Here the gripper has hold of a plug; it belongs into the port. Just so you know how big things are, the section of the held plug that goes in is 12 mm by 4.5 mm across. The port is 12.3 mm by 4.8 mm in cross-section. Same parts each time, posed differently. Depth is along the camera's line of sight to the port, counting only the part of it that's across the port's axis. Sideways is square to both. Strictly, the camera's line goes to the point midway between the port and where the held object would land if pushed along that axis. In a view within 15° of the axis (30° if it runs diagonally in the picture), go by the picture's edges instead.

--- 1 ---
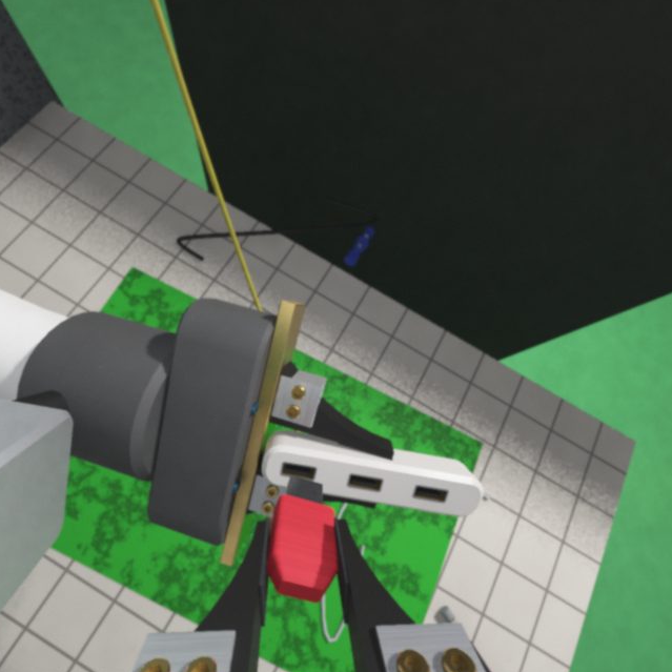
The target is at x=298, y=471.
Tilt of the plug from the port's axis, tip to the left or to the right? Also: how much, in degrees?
2.4° right
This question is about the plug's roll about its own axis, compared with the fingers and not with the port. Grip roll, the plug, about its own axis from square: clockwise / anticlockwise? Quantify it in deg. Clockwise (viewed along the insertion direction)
18.7° clockwise

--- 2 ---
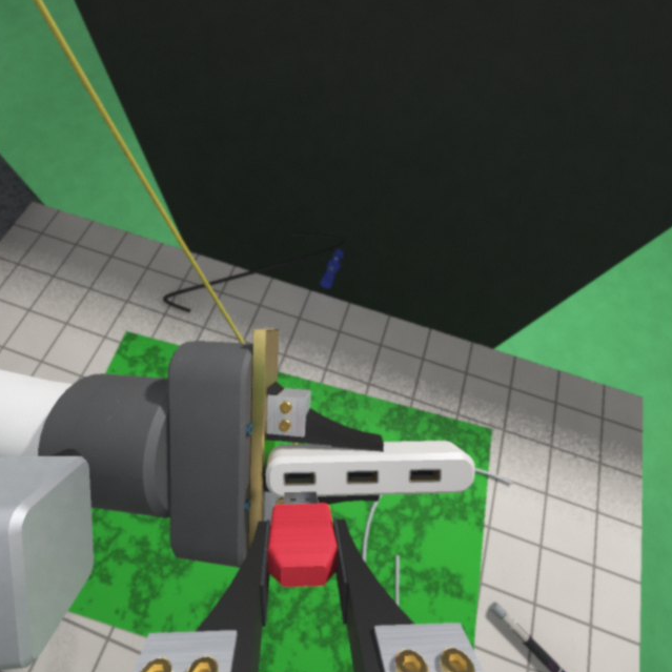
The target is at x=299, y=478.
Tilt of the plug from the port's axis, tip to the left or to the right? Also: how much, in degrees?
0.0°
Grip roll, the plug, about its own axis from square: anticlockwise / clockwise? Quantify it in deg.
0.0°

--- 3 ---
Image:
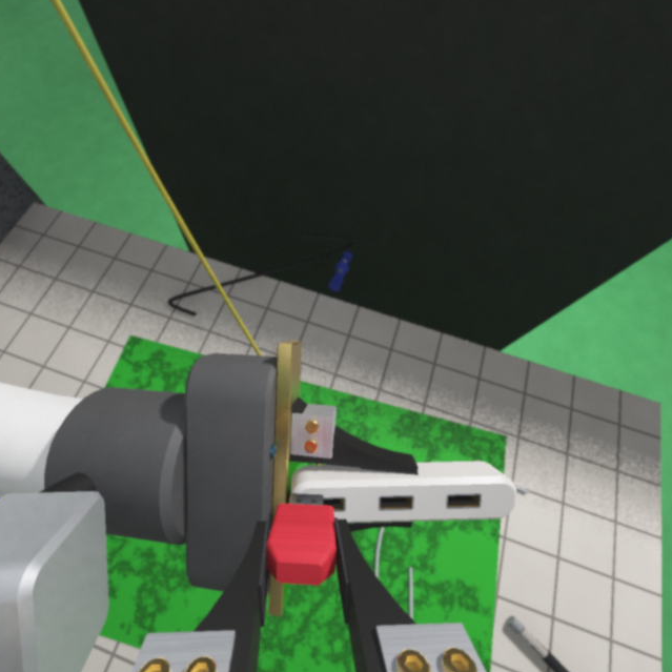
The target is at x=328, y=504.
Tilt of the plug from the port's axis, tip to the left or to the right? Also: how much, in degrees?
5.0° right
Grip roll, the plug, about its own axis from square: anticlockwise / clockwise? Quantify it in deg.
1.4° clockwise

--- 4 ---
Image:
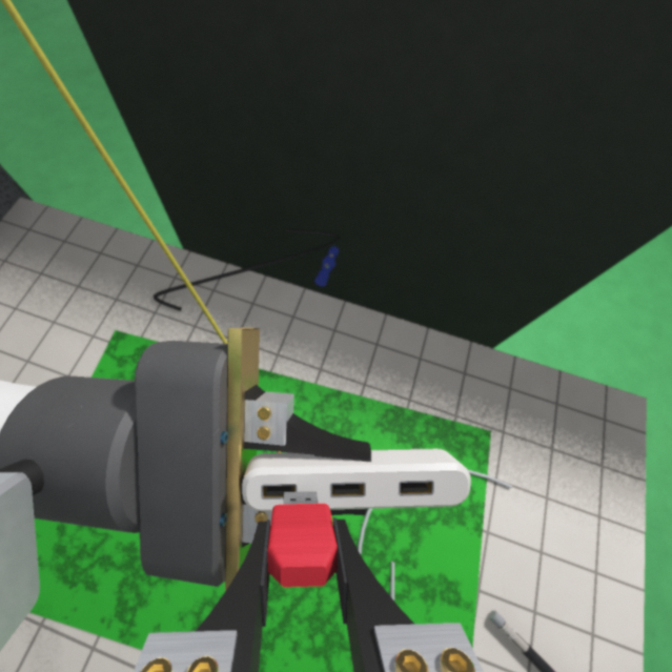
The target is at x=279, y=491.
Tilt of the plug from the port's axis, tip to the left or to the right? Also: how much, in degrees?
0.0°
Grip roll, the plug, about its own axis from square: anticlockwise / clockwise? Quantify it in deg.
0.0°

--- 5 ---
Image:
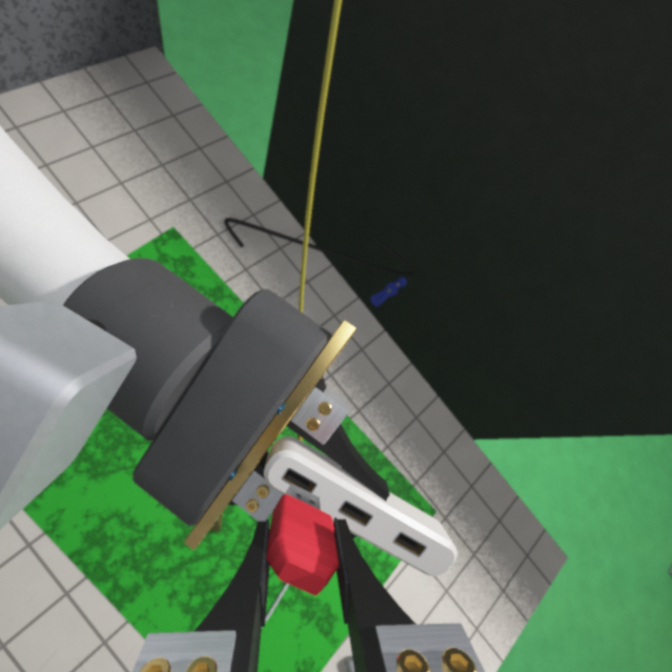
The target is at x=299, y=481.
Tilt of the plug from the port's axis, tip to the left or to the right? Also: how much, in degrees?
0.0°
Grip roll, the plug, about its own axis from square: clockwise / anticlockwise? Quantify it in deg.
28.7° clockwise

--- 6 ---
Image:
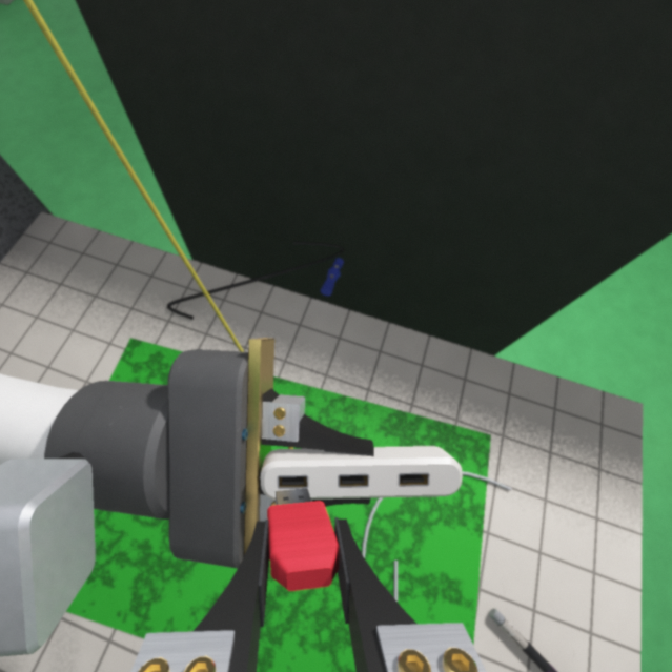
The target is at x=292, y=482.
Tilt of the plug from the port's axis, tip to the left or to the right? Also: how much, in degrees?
7.8° left
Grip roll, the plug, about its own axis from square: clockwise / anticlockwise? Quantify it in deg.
0.2° clockwise

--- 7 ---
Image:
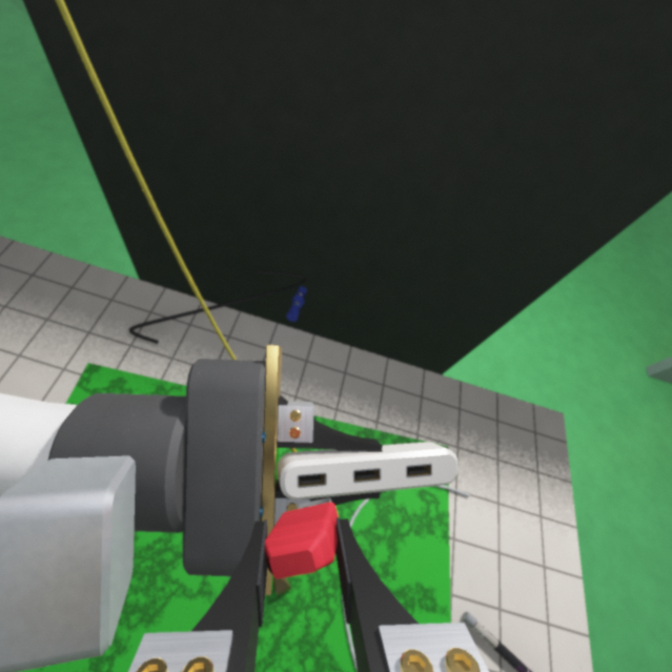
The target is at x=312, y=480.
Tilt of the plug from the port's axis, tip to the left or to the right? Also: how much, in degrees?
17.7° right
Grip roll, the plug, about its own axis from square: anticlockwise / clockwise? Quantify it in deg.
15.2° anticlockwise

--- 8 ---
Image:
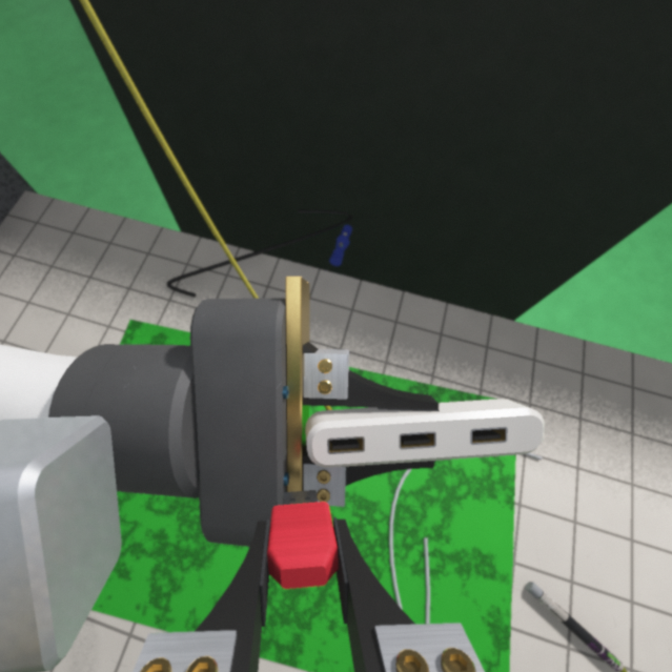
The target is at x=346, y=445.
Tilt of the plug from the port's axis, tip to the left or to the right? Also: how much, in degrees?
0.2° left
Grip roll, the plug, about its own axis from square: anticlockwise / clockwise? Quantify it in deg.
3.5° anticlockwise
